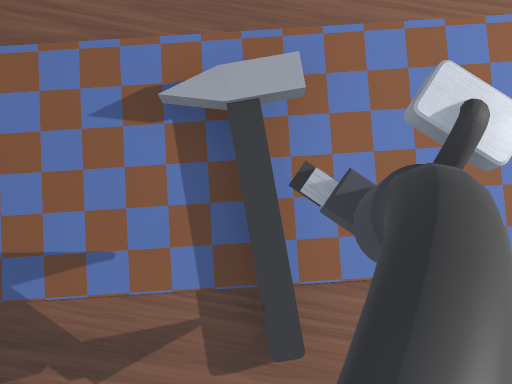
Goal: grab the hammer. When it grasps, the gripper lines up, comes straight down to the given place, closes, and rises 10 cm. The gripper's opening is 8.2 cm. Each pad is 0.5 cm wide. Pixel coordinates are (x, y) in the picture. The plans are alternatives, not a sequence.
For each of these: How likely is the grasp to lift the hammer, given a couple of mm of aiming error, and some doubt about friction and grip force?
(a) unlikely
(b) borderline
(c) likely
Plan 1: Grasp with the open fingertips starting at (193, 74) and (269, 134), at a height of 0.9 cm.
a
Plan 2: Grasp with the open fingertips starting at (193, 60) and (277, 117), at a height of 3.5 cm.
a
